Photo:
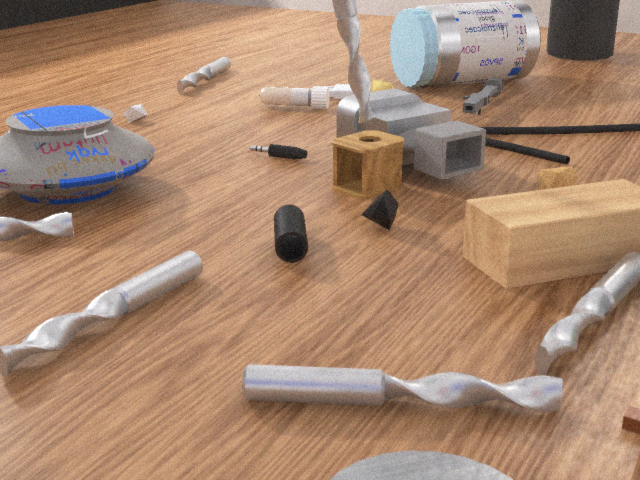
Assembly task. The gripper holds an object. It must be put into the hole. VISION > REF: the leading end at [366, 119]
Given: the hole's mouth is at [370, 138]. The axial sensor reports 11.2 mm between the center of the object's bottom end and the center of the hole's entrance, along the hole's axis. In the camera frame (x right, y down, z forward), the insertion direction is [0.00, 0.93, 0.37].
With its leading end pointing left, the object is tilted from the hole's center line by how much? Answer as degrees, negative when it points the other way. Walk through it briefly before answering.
Leading end at [366, 119]
50 mm back along its center line: [349, 30]
If it were straight, that would be at [368, 26]
The difference has a component of 18.7 px left
At about 1.9 px/mm, that's 18.7 / 1.9 = 9.8 mm
Its upper end leans asin(9.8 / 50) = 11° that way, so its leading end points right
Final answer: -11
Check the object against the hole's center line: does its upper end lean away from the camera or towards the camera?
Towards
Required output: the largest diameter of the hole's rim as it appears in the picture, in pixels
23 px
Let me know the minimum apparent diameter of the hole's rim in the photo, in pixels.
6 px
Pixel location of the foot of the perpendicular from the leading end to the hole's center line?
[370, 119]
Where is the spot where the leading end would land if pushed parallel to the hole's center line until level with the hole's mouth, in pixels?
[366, 138]
